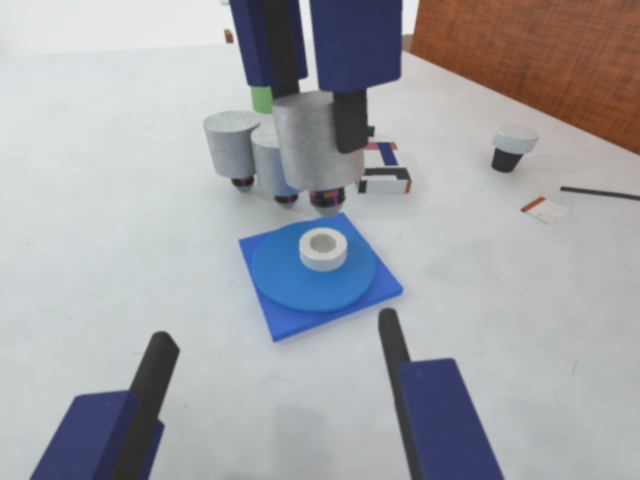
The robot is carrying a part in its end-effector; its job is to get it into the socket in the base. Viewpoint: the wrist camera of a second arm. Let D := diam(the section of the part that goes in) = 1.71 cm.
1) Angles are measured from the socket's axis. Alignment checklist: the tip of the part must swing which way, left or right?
left

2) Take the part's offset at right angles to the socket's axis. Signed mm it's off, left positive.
-3.3 mm

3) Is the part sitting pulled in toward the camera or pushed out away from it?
Pulled in toward the camera, 3.6 mm.

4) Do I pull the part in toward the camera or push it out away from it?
Push it out away from the camera, 3.6 mm.

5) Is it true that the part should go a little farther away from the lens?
Yes

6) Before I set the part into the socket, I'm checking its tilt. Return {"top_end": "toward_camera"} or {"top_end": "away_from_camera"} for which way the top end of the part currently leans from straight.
{"top_end": "away_from_camera"}

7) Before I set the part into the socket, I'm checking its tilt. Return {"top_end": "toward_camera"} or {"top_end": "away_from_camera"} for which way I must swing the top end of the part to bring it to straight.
{"top_end": "toward_camera"}

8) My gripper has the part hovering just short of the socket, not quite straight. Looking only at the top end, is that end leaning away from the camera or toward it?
Away from the camera.
